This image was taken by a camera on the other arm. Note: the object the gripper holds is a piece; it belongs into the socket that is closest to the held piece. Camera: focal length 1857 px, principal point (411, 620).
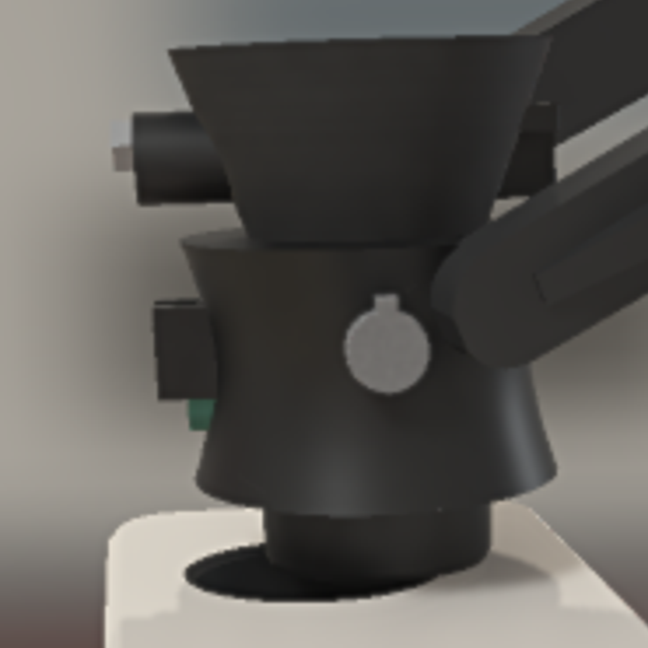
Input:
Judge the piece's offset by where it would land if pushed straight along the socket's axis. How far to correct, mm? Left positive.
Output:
6 mm

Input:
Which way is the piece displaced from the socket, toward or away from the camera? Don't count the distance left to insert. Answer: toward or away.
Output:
away

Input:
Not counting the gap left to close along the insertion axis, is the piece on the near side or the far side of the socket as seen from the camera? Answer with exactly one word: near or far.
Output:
far
